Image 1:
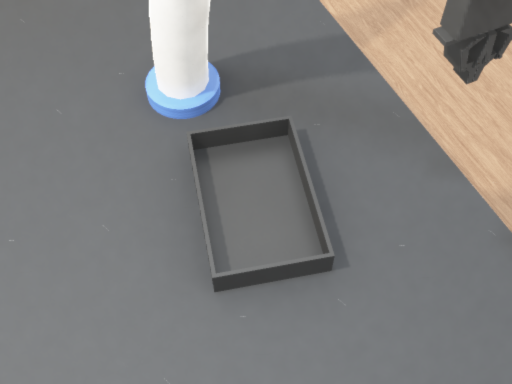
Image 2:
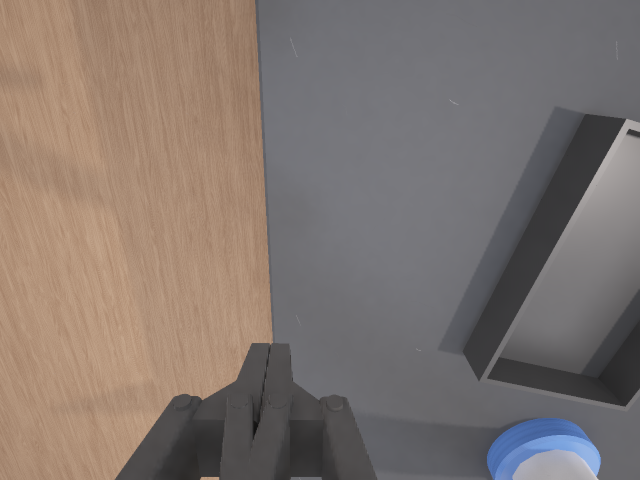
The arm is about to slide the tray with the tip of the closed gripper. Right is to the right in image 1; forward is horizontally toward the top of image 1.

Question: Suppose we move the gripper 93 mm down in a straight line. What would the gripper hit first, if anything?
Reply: Nothing
